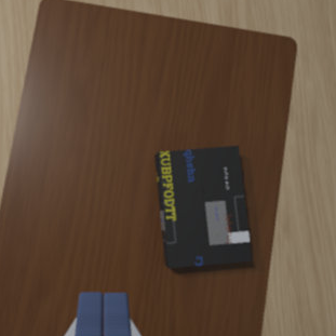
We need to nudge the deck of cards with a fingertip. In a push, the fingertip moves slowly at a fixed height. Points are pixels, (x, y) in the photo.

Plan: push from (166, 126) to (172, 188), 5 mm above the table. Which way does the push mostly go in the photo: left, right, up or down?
down

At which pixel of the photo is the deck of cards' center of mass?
(201, 206)

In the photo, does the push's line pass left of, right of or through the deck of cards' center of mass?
Left of it

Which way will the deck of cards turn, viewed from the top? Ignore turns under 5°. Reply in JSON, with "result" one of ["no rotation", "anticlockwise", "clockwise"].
{"result": "anticlockwise"}
